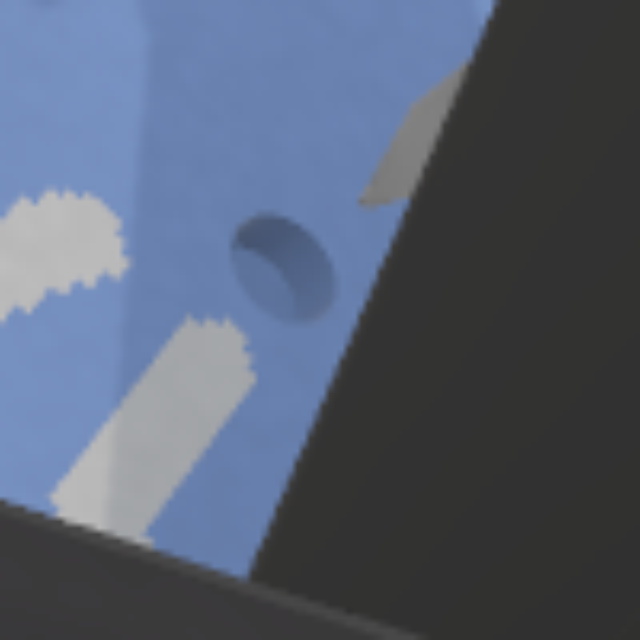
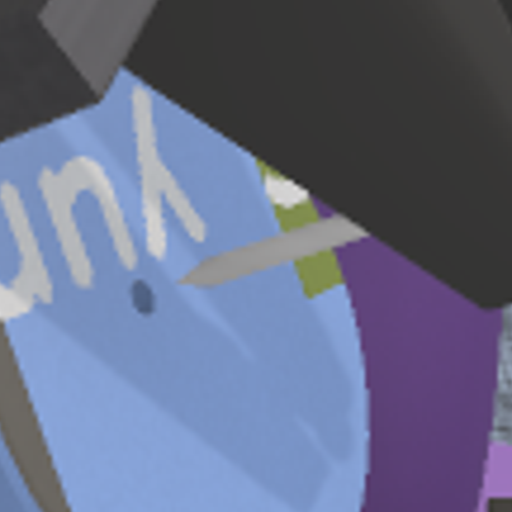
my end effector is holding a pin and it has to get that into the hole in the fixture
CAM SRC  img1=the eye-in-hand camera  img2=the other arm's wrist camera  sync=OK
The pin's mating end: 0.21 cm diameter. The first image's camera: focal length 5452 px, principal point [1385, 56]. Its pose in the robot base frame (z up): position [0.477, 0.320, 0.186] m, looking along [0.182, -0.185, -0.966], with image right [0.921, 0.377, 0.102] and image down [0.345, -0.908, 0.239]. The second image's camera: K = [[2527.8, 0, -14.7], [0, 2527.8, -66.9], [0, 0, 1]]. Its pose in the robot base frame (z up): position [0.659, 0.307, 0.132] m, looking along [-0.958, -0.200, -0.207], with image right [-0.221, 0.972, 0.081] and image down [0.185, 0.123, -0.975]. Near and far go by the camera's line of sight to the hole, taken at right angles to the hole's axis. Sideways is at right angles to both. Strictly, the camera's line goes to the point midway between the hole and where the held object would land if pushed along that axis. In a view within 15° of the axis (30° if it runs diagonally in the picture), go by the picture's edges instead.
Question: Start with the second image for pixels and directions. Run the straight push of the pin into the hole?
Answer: Yes. It's lined up and straight, so slide it straight in.

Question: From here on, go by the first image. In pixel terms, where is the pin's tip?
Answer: [365, 203]

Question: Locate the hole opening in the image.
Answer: [284, 269]

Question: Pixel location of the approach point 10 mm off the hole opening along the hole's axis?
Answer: [542, 63]

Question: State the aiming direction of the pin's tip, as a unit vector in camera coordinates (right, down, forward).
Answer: [-0.67, 0.47, 0.57]

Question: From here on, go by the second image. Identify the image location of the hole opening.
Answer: [143, 297]

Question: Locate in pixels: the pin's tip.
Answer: [178, 283]

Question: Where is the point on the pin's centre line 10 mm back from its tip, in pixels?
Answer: [284, 248]

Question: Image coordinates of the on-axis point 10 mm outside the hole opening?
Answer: [246, 263]

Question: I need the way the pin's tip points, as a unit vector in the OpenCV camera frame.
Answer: [-0.72, 0.34, 0.60]

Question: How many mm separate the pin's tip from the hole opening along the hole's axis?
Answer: 3.5 mm

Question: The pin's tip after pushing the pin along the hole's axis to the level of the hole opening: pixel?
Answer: [142, 295]

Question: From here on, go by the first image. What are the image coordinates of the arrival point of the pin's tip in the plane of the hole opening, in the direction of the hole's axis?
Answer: [277, 273]

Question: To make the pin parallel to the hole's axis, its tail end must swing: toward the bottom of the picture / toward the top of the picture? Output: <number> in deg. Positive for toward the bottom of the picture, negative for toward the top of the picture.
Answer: 0
